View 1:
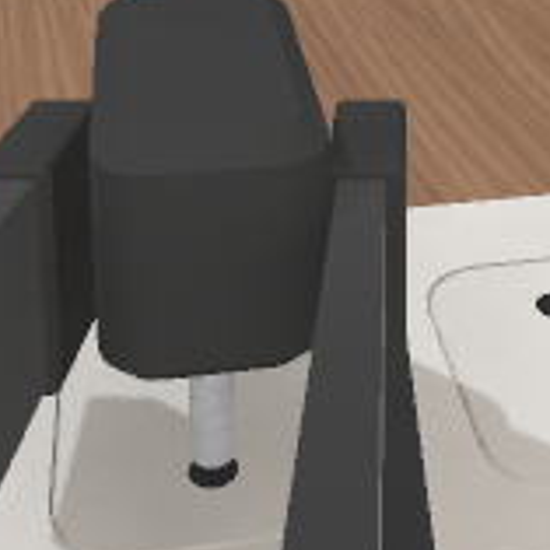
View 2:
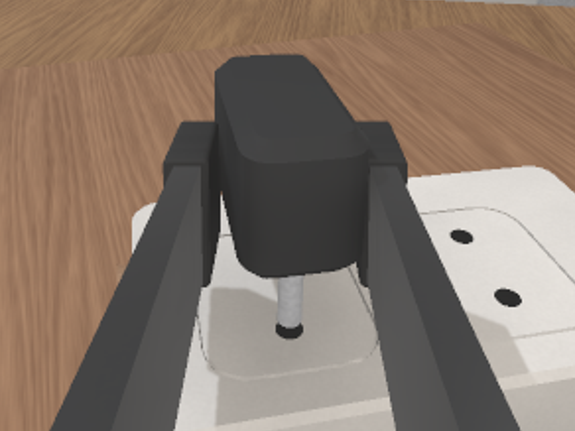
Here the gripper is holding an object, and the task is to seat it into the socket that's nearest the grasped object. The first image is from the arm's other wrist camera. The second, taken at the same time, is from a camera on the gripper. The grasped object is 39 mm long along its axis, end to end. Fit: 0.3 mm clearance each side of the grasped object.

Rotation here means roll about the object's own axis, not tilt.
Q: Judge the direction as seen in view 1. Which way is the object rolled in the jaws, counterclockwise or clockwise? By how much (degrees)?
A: Counterclockwise, 12 degrees
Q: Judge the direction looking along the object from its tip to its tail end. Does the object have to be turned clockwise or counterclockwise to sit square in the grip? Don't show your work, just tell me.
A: Counterclockwise
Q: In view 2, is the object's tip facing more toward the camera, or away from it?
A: Away
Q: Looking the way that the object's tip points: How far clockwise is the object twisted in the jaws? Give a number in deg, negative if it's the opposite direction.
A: -12
